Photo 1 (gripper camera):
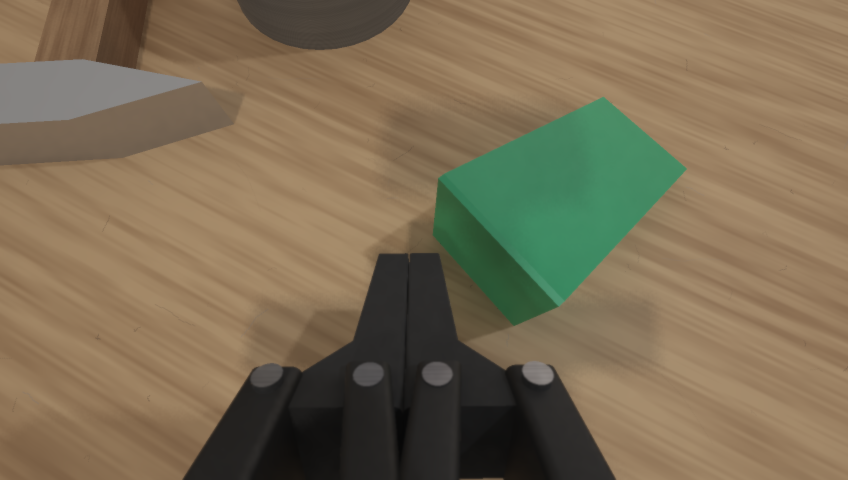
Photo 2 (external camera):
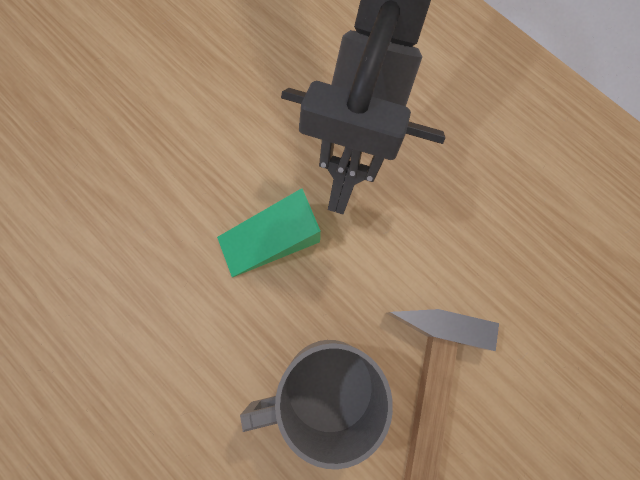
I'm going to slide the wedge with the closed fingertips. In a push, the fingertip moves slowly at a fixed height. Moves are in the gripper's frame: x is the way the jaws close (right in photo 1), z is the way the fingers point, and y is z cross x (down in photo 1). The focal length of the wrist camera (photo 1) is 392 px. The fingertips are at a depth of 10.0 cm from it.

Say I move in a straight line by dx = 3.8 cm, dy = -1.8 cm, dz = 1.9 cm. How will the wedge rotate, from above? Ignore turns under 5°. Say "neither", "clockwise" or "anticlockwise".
neither

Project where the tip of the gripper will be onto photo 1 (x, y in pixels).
(547, 191)

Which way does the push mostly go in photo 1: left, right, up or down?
right

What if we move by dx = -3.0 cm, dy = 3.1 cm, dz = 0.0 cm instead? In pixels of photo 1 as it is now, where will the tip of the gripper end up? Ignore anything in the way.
(309, 370)

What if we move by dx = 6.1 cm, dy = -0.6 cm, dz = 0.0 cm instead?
(652, 262)
